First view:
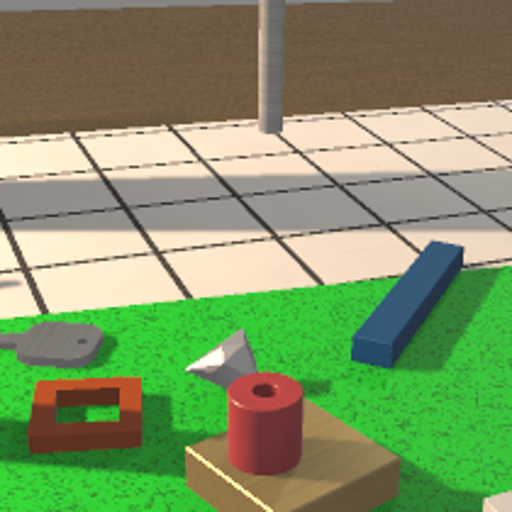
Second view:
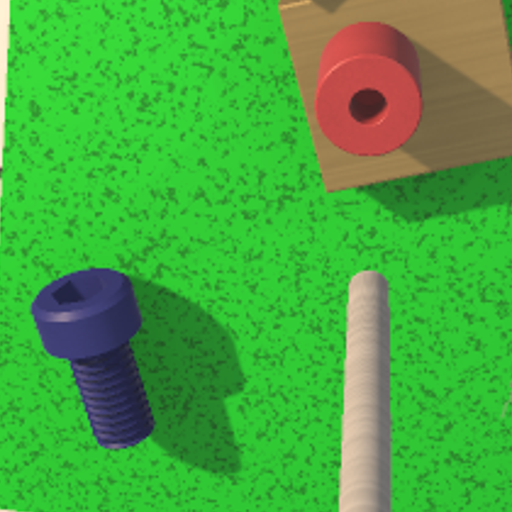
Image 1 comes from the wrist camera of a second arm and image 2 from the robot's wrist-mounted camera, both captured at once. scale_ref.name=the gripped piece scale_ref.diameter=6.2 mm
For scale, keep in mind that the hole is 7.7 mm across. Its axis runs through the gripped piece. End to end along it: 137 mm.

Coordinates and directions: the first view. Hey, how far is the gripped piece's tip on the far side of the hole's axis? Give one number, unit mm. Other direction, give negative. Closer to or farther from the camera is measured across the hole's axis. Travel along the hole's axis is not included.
0.5
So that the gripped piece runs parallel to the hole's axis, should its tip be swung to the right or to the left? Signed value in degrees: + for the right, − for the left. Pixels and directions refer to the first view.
0
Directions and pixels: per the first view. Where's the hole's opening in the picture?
x=265, y=390
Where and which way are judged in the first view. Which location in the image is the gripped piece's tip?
x=270, y=130
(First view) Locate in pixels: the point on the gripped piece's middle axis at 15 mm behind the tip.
x=271, y=72
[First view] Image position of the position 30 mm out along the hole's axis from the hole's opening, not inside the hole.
x=266, y=297
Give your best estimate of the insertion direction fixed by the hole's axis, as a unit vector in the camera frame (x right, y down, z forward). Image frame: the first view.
[-0.07, 0.88, 0.47]
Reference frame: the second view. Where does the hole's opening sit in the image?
x=368, y=107
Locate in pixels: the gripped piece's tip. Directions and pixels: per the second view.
x=368, y=288
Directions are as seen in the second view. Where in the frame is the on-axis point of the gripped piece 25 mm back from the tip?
x=367, y=376
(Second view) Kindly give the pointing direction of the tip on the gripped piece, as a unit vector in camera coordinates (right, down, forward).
[0.02, -0.49, 0.87]
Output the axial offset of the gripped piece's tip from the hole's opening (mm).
77.2
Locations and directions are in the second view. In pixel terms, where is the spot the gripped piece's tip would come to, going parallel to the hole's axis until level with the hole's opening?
x=372, y=106
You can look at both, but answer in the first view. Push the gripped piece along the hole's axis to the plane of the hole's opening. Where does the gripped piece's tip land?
x=267, y=389
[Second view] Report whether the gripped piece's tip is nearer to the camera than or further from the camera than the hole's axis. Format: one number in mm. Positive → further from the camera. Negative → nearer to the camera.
-0.2
